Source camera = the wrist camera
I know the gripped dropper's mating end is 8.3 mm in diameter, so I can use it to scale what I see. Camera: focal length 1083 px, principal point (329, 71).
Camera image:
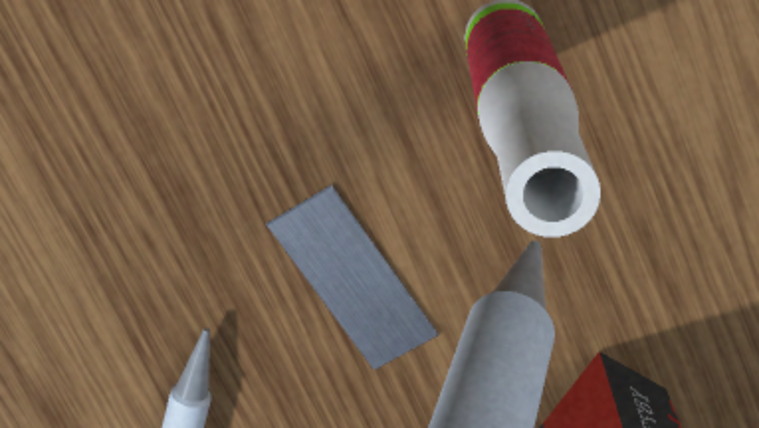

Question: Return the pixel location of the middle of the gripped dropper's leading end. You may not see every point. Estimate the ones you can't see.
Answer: (535, 245)
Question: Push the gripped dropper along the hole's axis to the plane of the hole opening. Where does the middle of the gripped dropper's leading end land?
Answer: (522, 194)
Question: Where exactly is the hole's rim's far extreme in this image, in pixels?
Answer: (560, 220)
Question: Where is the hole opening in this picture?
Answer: (553, 194)
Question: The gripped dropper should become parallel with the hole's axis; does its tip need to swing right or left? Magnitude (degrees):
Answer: Left, 15°
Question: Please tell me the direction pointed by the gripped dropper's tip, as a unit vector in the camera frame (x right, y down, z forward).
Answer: [0.32, -0.37, 0.87]
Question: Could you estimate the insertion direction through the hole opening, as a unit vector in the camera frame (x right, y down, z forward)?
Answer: [0.07, -0.31, 0.95]
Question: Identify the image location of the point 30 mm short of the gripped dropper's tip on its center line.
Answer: (493, 387)
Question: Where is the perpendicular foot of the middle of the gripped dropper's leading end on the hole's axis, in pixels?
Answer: (568, 246)
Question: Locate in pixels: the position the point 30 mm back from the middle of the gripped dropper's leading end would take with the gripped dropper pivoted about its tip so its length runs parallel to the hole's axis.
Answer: (566, 374)
